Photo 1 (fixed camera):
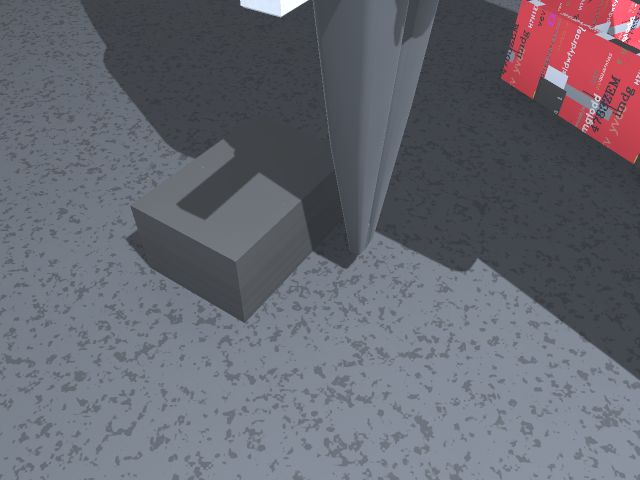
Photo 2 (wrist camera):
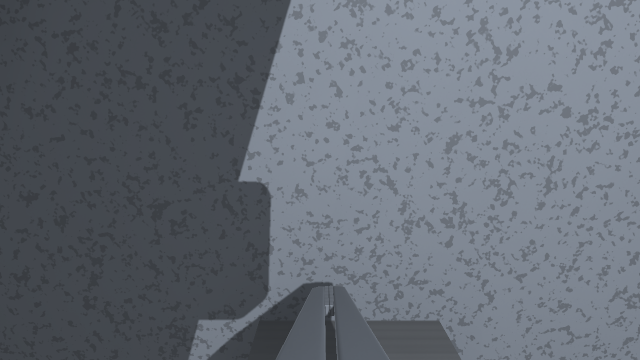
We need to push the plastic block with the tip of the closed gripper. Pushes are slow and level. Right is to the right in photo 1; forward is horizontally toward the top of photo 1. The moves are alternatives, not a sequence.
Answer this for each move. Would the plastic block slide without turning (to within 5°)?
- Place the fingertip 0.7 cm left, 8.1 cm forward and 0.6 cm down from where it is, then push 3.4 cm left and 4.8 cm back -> Yes
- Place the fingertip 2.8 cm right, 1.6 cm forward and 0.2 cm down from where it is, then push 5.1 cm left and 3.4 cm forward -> No
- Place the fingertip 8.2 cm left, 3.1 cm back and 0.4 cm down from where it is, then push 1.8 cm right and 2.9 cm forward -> Yes
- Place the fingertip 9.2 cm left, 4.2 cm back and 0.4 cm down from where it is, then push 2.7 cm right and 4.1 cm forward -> Yes
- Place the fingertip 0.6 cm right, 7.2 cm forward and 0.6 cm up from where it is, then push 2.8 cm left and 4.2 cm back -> No
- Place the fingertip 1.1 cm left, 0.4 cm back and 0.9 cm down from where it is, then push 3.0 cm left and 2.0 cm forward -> Yes
